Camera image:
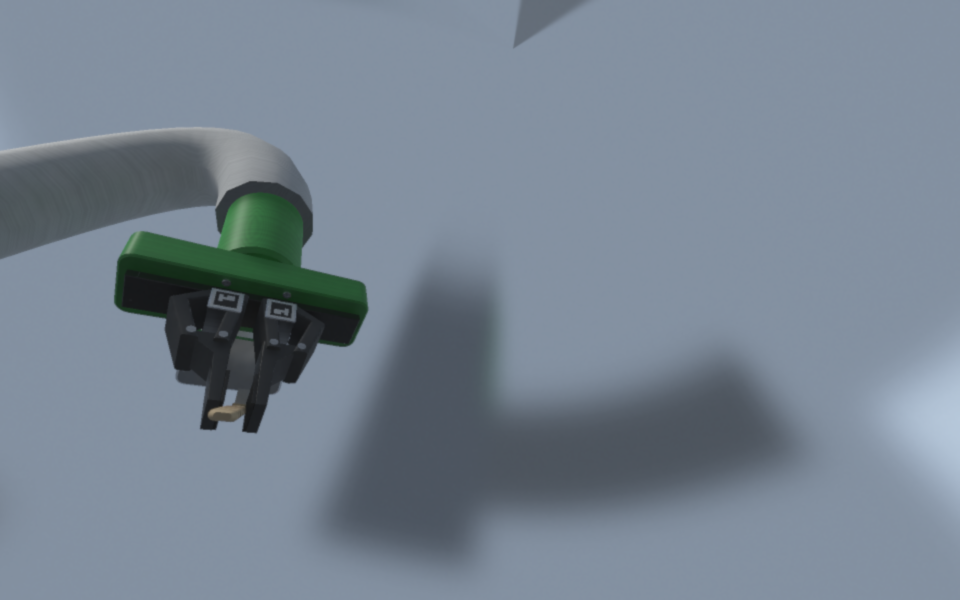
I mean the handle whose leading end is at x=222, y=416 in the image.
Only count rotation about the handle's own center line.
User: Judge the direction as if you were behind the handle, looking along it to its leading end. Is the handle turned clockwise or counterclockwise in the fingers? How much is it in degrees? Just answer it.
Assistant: 0.9° counterclockwise
